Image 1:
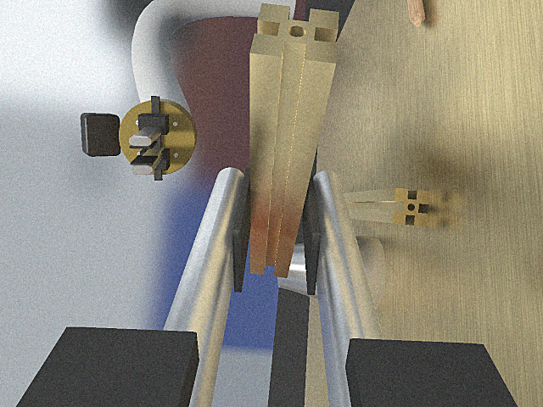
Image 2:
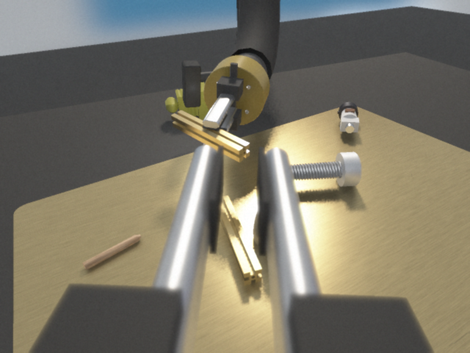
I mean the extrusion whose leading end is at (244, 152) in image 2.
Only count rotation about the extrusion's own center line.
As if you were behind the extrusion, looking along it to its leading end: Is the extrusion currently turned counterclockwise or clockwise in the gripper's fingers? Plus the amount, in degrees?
5° clockwise
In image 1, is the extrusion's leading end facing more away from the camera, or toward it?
Away
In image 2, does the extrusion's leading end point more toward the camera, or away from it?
Toward
